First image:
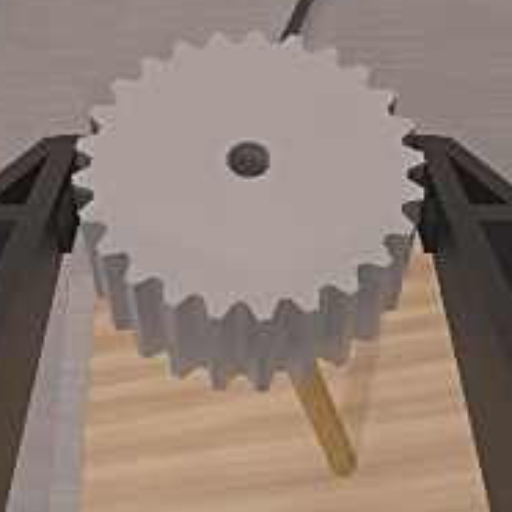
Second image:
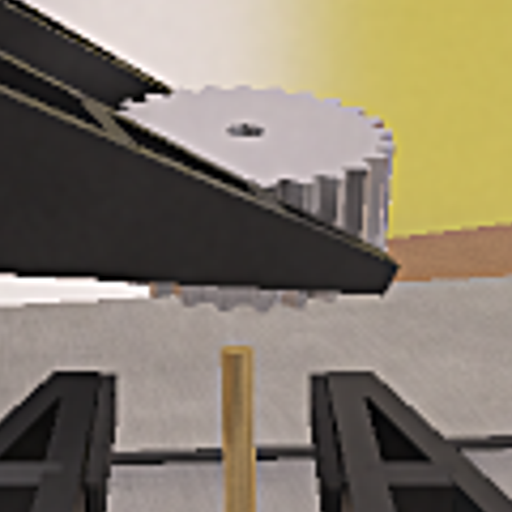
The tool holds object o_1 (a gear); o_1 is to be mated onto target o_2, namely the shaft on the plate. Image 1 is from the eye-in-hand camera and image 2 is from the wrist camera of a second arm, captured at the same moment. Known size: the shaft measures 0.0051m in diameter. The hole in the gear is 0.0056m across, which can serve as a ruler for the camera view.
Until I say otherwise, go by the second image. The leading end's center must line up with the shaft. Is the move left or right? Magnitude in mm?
left, 1.0 mm
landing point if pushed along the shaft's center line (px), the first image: (274, 298)
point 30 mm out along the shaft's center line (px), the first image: (223, 189)
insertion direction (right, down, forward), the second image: [0.03, 0.98, 0.19]
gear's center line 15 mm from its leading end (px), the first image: (248, 178)
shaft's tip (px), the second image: (236, 349)
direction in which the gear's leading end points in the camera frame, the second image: [-0.03, 0.91, 0.42]
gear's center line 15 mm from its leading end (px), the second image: (244, 157)
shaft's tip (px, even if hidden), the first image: (274, 304)
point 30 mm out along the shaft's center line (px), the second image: (232, 160)
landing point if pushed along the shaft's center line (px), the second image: (243, 348)
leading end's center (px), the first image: (248, 239)
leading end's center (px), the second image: (240, 247)
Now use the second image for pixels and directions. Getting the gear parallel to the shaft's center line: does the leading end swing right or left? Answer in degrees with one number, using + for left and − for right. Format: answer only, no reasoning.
-3
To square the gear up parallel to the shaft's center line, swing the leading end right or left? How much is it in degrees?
right, 3°
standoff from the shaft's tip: 16.2 mm
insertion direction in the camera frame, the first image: [0.24, 0.67, 0.70]
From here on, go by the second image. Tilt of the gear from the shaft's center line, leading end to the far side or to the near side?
far side
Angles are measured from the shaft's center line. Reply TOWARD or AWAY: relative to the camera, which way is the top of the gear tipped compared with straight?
TOWARD
